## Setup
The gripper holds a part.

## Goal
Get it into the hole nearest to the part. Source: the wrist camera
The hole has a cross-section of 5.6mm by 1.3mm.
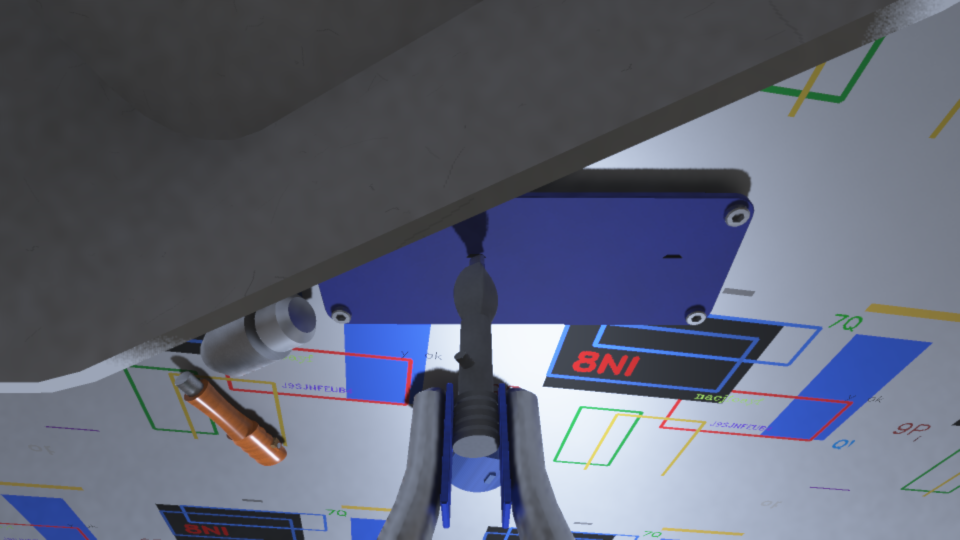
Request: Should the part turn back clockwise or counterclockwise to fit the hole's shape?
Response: clockwise
